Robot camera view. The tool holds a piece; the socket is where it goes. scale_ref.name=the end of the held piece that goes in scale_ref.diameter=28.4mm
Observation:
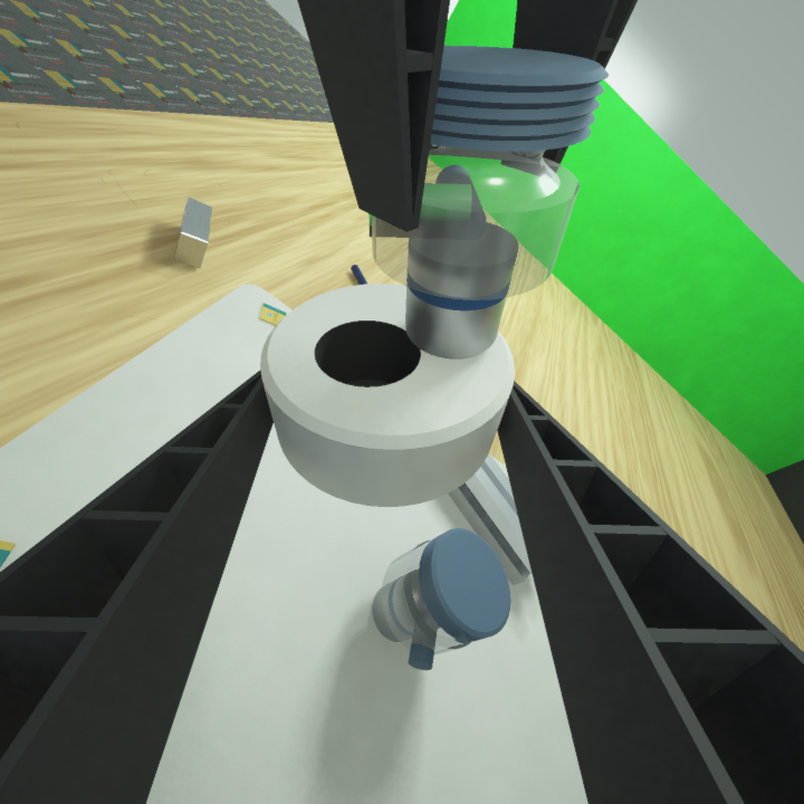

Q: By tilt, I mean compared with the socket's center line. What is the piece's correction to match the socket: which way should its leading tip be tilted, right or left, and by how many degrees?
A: Left, 2 degrees

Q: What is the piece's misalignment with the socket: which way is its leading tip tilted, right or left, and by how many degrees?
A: Right, 2 degrees

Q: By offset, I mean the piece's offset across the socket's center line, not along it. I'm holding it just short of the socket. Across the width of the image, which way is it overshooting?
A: To the right.

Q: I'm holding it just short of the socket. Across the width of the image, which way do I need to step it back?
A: To the left.

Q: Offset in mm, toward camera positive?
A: -12 mm

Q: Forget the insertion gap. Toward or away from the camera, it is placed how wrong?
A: Too far away from the camera
